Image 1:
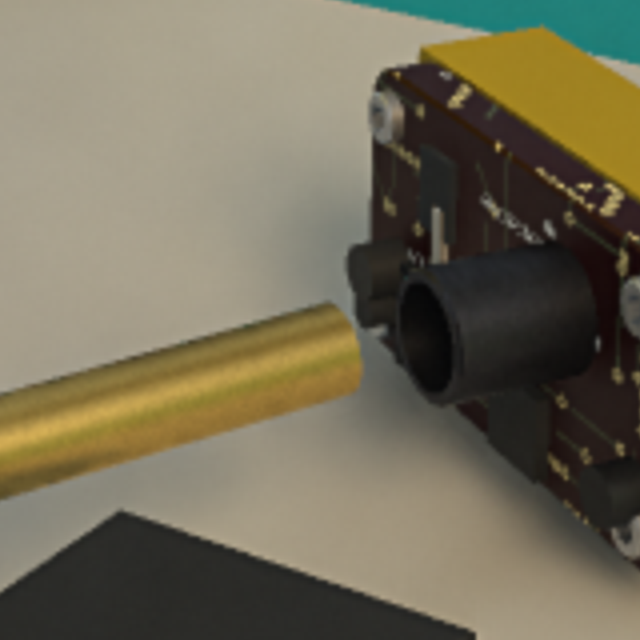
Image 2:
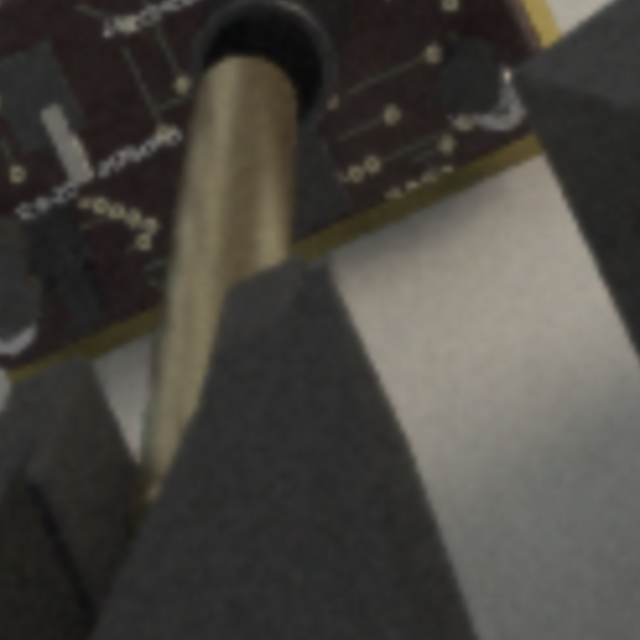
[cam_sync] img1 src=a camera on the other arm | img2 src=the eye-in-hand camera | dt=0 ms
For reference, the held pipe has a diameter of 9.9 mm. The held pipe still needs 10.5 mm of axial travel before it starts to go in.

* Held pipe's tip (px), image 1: (336, 348)
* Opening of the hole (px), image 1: (426, 337)
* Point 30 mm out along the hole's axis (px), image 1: (163, 395)
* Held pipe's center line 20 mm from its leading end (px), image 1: (165, 398)
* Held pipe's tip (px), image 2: (243, 109)
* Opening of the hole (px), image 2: (262, 73)
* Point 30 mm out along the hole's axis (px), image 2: (223, 211)
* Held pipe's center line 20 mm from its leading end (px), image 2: (235, 204)
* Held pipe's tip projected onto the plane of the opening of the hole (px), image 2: (256, 66)
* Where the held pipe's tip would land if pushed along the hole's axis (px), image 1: (425, 329)
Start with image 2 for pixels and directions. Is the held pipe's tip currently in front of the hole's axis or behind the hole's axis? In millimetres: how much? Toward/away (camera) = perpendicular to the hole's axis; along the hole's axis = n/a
1 mm in front
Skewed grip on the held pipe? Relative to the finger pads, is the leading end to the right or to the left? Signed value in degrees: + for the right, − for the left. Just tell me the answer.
-4.4
